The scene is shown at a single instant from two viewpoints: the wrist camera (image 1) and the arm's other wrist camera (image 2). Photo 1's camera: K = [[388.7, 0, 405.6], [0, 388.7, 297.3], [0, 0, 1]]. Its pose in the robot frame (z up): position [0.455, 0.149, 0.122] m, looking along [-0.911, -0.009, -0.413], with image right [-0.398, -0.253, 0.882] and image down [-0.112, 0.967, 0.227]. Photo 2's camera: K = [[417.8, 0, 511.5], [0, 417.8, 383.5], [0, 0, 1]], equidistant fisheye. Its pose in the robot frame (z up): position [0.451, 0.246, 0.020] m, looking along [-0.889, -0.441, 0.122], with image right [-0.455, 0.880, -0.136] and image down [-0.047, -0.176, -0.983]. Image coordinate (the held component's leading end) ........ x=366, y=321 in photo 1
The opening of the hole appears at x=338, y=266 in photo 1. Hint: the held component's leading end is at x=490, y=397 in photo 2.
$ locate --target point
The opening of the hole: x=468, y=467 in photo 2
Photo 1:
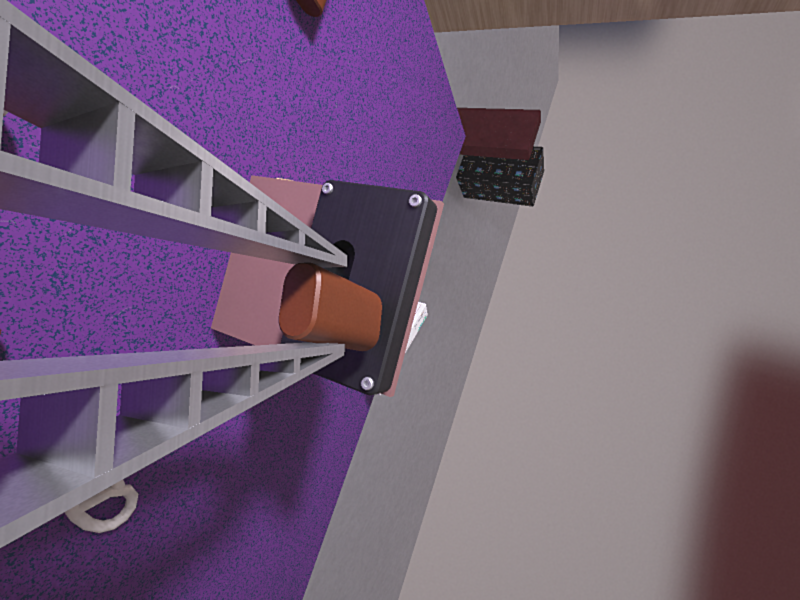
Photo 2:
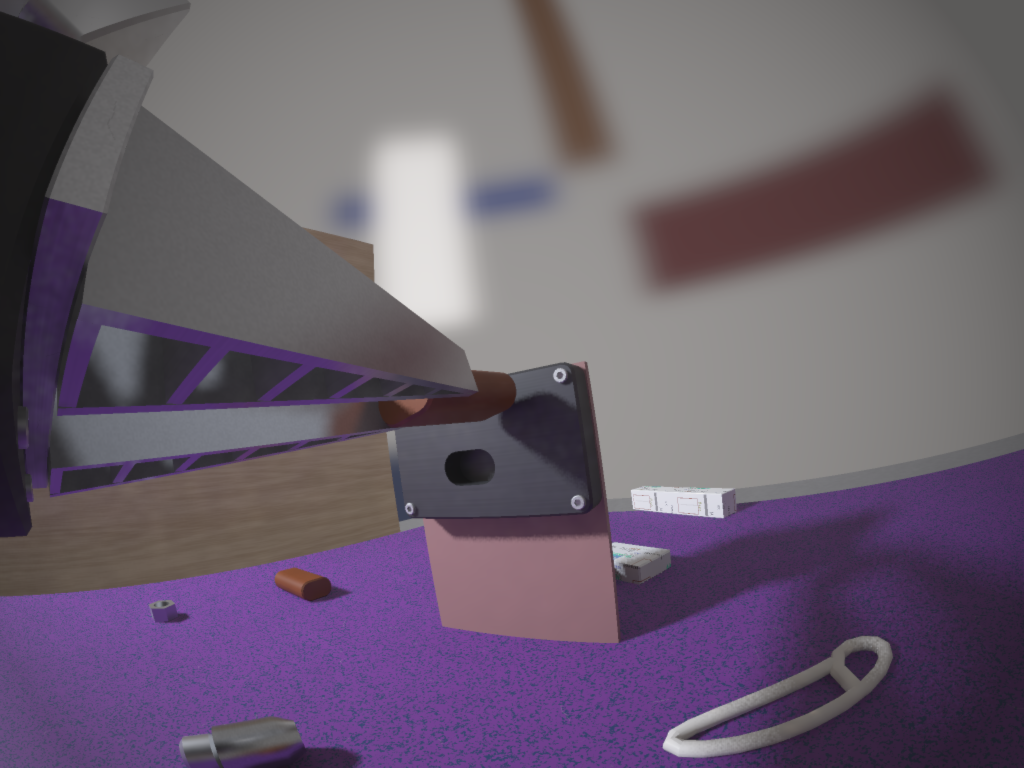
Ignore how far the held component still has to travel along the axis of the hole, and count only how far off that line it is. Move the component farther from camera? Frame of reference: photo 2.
Yes

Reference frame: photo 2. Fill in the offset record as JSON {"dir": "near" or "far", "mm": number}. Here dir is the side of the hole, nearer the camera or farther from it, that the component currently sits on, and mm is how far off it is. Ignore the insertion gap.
{"dir": "near", "mm": 20.6}

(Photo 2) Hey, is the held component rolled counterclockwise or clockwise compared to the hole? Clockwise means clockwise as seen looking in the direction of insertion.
counterclockwise

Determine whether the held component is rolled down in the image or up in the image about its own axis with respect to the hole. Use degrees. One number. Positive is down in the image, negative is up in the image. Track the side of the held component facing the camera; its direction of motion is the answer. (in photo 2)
-13

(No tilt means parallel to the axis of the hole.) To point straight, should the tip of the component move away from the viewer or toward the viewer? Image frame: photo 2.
away

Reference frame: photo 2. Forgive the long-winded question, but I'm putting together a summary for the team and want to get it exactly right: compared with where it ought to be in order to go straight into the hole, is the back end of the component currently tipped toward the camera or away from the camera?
Away

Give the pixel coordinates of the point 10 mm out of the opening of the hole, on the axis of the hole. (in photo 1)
x=326, y=262

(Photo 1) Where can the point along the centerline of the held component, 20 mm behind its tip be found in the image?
x=342, y=313

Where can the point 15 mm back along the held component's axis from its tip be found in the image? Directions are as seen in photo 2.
x=467, y=397

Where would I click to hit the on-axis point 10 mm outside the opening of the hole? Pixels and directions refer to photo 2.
x=456, y=470

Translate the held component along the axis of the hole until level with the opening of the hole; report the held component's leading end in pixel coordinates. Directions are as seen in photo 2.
x=501, y=397

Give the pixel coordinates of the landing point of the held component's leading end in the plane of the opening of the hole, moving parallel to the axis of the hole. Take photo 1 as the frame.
x=375, y=322
